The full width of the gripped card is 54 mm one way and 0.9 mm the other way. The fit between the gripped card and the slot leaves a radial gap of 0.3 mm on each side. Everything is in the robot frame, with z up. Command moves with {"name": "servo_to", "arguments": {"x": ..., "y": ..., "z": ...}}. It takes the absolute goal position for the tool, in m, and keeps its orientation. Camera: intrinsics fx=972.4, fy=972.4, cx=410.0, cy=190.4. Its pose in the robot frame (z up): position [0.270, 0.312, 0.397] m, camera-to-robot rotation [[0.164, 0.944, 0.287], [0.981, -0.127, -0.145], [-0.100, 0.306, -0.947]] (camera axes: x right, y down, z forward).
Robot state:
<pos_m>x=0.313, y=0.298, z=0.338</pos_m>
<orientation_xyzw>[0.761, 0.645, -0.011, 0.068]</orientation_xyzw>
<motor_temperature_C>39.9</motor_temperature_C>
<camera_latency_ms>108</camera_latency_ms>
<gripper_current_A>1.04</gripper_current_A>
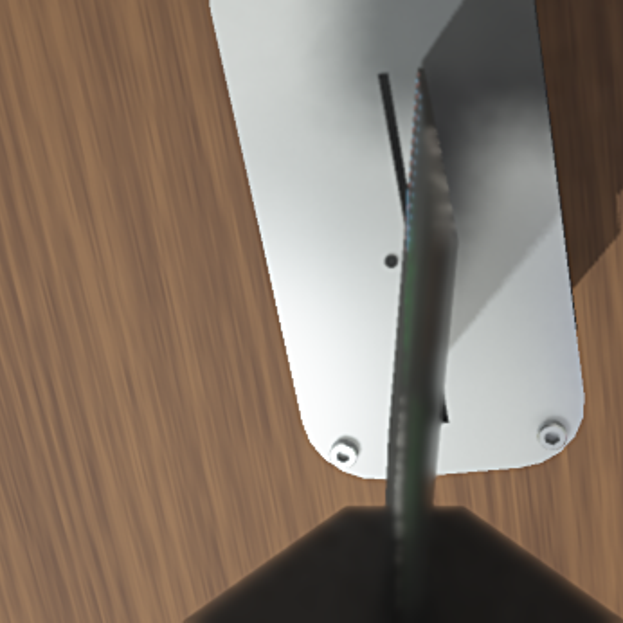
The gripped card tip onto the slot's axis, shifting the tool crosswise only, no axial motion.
{"name": "servo_to", "arguments": {"x": 0.314, "y": 0.299, "z": 0.338}}
